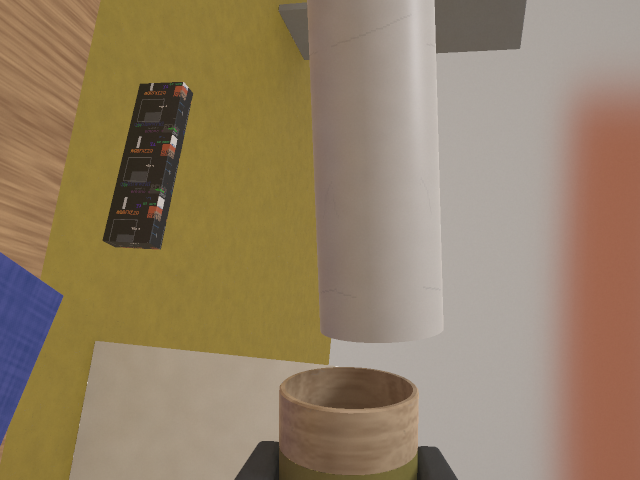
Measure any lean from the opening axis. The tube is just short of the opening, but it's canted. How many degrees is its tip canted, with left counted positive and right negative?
-3°
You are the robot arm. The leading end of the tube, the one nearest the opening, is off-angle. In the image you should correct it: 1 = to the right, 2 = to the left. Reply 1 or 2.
2
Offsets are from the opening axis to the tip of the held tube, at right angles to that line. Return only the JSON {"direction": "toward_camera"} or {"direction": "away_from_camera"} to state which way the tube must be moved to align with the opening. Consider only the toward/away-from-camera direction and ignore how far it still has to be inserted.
{"direction": "toward_camera"}
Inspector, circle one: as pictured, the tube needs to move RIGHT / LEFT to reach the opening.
Left
